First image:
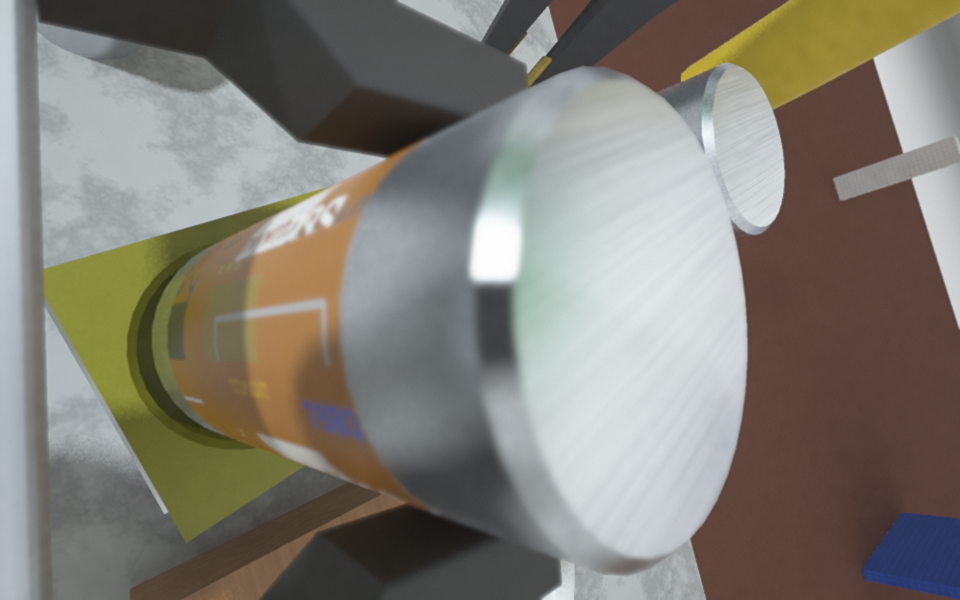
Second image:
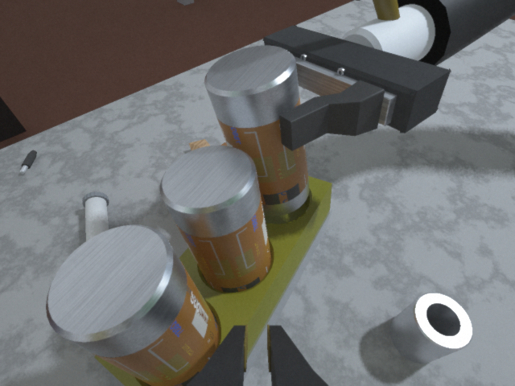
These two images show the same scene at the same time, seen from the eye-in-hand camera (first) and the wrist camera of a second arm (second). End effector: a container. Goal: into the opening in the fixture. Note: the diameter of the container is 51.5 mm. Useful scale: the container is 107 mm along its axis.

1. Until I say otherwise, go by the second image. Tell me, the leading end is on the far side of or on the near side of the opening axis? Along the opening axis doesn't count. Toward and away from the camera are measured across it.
near side
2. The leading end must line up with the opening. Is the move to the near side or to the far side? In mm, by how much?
1.8 mm to the far side
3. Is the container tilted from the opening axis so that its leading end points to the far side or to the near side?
far side
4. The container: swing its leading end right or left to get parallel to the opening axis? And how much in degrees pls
4.6 degrees left
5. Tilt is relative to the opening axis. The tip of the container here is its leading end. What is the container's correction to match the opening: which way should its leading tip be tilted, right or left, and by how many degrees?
Left, 4.6 degrees
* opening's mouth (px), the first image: (255, 342)
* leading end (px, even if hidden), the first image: (268, 335)
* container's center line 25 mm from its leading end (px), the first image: (311, 333)
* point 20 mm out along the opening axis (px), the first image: (277, 341)
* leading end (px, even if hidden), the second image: (277, 191)
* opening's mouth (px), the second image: (278, 197)
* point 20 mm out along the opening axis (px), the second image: (276, 180)
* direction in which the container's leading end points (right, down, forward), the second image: [0.20, 0.63, 0.75]
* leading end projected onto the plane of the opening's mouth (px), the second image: (278, 199)
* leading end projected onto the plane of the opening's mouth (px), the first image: (258, 336)
